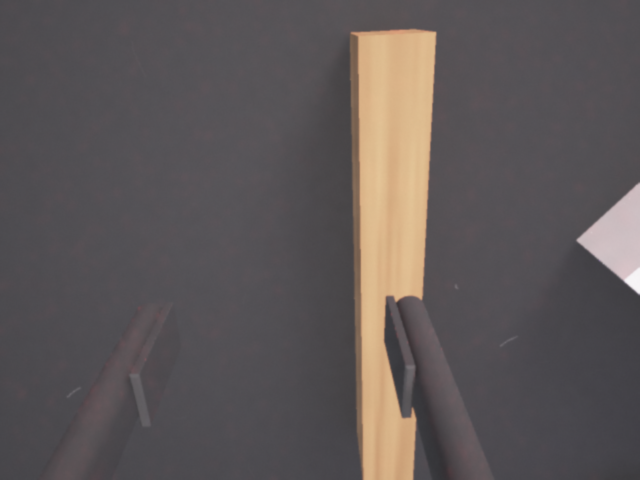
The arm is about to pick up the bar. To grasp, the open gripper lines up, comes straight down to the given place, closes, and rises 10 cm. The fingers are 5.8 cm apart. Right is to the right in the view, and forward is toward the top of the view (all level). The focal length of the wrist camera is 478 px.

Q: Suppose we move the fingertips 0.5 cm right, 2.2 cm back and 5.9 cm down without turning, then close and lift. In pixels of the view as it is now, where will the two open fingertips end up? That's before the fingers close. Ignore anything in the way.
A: [233, 286] and [373, 282]

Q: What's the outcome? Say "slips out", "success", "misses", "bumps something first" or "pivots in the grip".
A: bumps something first

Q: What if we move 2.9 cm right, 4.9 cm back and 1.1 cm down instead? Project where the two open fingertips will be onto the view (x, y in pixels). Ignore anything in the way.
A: [287, 422] and [455, 417]

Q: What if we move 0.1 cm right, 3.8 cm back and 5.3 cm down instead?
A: [224, 325] and [363, 321]

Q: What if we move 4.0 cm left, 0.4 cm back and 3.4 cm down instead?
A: [87, 277] and [255, 272]

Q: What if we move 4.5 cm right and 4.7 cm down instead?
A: [330, 249] and [486, 244]

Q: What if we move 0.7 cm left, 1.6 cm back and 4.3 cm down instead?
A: [191, 292] and [345, 288]

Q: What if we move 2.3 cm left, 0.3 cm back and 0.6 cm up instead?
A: [88, 349] and [302, 342]
